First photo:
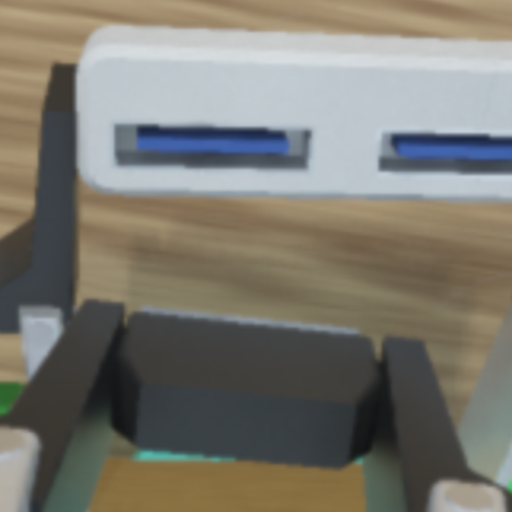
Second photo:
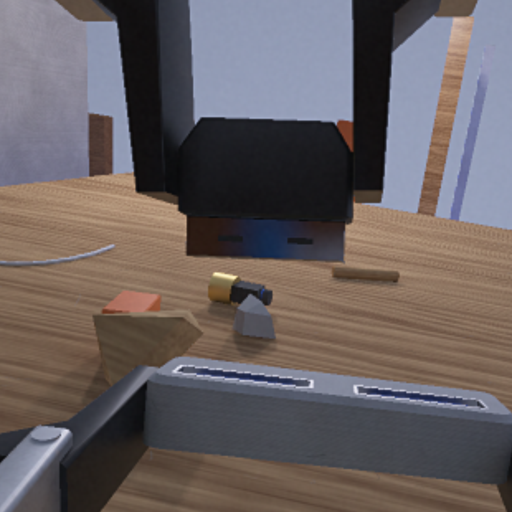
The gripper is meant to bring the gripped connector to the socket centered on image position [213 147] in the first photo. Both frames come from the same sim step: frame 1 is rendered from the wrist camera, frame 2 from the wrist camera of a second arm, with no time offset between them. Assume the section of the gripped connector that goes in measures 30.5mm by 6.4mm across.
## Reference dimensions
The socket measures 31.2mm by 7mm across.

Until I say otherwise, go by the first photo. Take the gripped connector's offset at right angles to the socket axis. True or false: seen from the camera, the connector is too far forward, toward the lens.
False
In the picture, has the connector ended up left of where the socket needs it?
No
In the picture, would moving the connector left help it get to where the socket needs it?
Yes
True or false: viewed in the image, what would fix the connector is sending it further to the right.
False
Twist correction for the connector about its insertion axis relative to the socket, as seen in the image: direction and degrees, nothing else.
counterclockwise 4°
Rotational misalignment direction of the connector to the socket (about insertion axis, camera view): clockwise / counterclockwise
clockwise
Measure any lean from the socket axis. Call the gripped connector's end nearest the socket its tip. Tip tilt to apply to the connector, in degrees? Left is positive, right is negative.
+5°
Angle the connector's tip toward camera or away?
toward
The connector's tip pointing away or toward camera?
away
